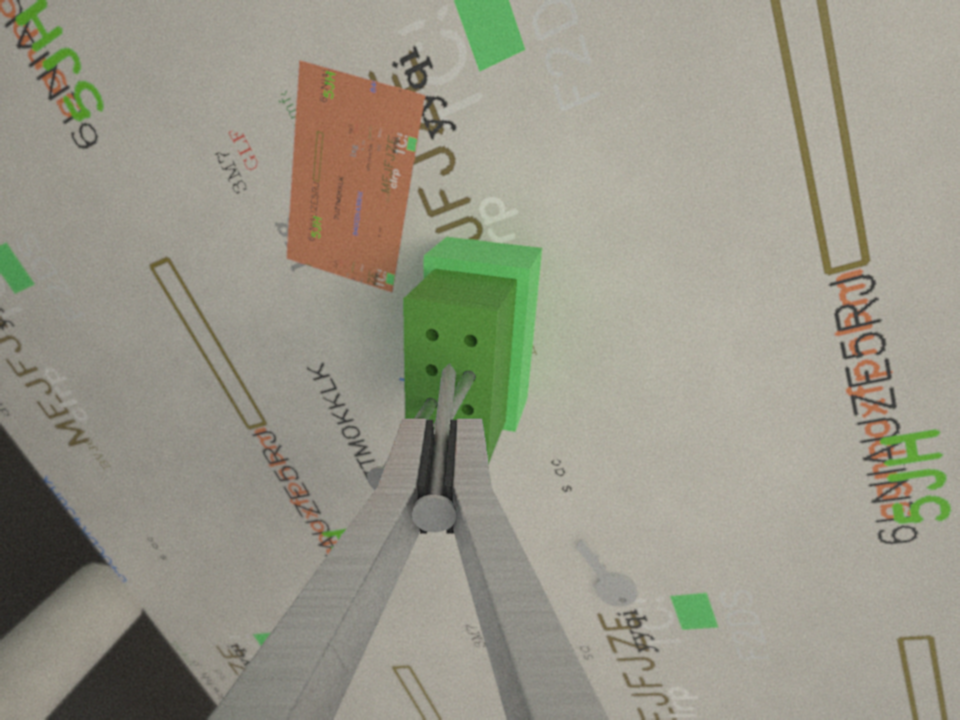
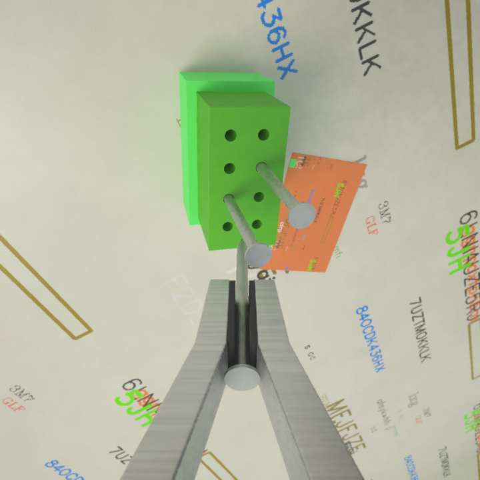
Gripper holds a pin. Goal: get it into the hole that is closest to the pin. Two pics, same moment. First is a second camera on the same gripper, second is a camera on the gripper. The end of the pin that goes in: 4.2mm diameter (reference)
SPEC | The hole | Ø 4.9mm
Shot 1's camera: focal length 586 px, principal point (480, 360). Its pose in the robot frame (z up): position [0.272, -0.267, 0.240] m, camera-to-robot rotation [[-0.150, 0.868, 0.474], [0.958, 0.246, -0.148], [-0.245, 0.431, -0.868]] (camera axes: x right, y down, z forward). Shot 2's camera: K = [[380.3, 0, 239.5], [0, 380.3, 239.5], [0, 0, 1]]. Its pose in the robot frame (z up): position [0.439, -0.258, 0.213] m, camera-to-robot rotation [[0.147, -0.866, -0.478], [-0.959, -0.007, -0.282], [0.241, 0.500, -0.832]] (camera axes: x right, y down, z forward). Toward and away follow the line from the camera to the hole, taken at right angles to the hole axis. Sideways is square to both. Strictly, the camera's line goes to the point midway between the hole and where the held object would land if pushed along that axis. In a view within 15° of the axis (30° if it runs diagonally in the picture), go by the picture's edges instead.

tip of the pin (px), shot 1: (449, 364)
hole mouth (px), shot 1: (470, 340)
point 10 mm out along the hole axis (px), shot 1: (462, 353)
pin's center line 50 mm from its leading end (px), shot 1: (440, 456)
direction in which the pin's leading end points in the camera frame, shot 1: [0.00, -0.44, 0.90]
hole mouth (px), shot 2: (227, 226)
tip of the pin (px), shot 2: (242, 239)
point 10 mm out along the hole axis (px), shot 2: (232, 237)
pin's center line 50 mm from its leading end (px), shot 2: (242, 322)
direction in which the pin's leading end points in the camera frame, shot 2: [0.00, -0.52, 0.86]
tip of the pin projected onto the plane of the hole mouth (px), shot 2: (234, 222)
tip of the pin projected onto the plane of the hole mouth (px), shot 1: (462, 344)
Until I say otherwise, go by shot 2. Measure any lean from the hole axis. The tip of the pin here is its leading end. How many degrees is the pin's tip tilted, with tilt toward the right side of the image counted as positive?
13.2°
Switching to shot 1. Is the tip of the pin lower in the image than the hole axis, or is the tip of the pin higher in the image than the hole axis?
lower
